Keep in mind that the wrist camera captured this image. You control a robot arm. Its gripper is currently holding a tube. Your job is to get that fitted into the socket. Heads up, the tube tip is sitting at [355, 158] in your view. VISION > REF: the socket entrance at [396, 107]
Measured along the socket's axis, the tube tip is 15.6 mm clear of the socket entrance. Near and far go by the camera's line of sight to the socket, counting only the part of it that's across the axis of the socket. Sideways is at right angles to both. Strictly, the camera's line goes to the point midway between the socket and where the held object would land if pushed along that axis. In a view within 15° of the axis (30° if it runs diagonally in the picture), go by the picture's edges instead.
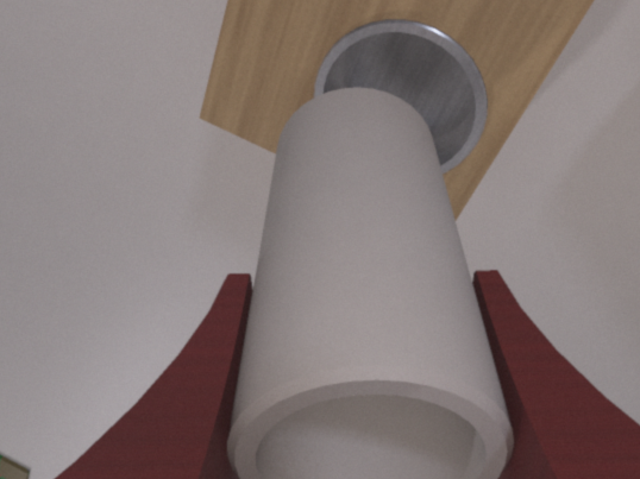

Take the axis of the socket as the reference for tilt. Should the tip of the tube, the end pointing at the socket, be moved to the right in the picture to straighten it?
Yes

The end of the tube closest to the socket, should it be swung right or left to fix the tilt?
It should be swung right.

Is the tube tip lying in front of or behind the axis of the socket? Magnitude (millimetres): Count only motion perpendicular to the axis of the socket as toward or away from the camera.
Behind, 6.2 mm

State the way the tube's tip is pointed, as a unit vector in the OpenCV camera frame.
[-0.01, -0.55, 0.83]

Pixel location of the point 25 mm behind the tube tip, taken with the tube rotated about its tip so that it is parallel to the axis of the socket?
[317, 233]

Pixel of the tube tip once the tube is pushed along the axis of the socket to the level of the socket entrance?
[372, 124]

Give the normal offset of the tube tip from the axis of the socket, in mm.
6.9 mm
